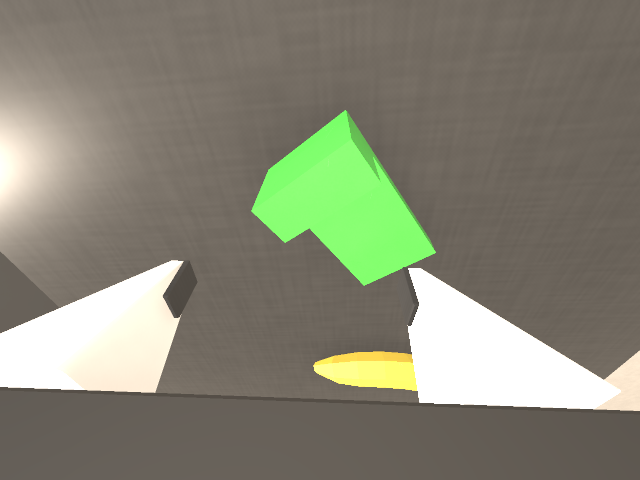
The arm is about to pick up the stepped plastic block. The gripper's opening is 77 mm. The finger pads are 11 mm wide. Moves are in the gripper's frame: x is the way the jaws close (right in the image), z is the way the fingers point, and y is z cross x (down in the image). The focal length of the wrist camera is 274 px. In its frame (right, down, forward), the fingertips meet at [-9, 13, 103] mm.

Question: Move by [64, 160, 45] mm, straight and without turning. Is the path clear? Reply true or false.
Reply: true
